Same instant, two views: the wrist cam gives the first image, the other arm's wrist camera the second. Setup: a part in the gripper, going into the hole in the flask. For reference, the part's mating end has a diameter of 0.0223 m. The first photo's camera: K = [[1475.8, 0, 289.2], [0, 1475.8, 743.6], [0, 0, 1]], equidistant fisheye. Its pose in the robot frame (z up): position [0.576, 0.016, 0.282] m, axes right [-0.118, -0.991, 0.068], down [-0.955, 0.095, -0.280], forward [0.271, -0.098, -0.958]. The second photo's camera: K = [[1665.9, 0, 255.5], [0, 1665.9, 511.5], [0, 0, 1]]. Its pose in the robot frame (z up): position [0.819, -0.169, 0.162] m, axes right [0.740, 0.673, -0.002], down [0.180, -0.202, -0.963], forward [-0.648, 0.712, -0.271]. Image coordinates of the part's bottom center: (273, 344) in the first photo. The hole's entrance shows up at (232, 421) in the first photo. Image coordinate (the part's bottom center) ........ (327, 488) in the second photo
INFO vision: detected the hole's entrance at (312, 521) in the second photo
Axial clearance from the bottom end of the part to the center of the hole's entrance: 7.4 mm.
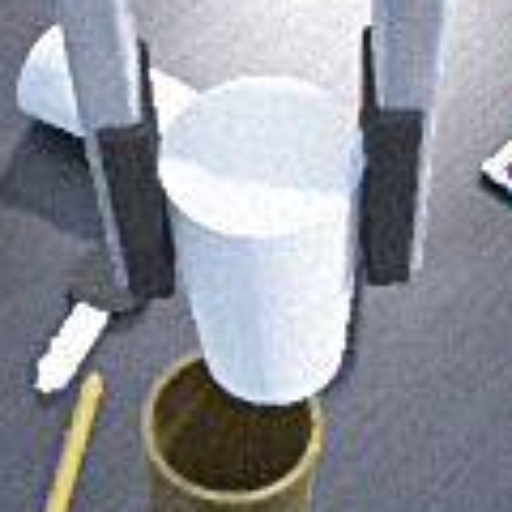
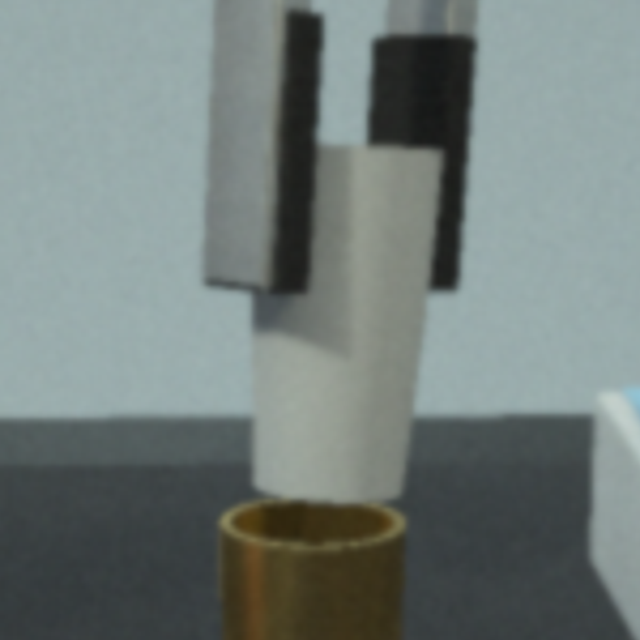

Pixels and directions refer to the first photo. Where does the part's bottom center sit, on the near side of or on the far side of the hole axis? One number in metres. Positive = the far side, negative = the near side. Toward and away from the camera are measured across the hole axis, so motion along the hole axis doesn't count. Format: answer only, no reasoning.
0.0089
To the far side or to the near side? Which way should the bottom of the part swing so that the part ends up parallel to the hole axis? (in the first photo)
near side
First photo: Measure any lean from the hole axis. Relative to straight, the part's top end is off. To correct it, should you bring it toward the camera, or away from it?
away
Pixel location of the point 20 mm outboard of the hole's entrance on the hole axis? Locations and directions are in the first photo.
(237, 347)
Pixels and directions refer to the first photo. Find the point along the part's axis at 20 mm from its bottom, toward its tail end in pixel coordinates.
(268, 265)
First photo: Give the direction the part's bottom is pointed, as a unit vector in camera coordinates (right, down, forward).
[0.02, 0.26, 0.97]
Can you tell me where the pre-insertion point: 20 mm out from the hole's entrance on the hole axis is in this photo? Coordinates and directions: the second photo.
(313, 378)
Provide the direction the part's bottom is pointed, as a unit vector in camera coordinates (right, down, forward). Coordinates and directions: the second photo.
[-0.05, 0.98, 0.20]
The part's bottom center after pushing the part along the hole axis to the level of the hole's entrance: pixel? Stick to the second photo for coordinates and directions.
(327, 542)
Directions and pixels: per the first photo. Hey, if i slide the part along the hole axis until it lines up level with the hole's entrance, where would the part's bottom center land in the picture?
(270, 370)
